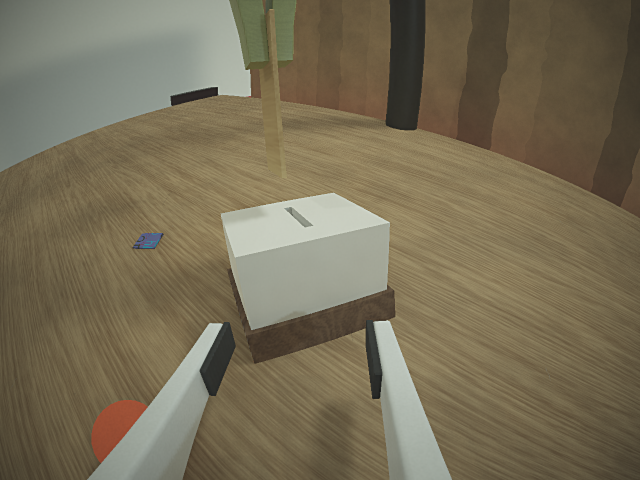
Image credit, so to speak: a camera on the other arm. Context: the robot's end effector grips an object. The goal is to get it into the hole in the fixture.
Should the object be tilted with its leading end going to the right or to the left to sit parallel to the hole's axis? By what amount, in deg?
0.0°
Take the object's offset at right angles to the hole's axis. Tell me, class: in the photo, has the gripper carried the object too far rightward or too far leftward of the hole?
It has carried it too far leftward.
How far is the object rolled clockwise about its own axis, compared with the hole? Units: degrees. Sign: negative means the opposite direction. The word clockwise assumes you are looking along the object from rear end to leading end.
0.0
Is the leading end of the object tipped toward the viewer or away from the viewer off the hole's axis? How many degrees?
0.0°
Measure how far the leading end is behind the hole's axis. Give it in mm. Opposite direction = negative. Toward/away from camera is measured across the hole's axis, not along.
22.0
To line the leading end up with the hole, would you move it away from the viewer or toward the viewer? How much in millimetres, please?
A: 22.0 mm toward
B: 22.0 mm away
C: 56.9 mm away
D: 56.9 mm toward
A
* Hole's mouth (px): (297, 216)
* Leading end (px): (276, 173)
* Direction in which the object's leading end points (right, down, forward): [0.06, 0.91, 0.41]
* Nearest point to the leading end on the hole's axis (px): (294, 180)
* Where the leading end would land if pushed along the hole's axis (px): (279, 204)
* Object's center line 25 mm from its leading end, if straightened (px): (272, 127)
